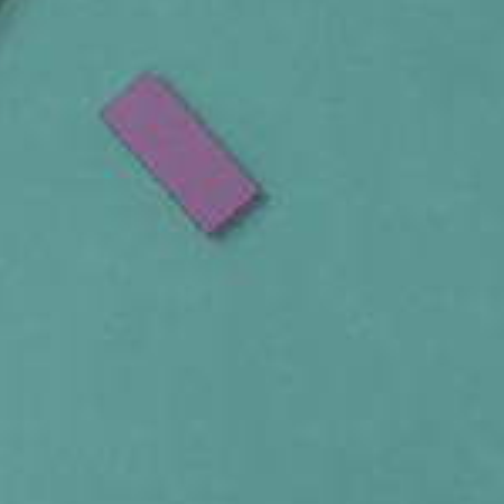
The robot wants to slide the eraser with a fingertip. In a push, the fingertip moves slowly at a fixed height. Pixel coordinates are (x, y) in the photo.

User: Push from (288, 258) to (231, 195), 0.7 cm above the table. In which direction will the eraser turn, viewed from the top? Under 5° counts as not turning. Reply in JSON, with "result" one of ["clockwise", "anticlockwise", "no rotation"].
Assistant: {"result": "no rotation"}
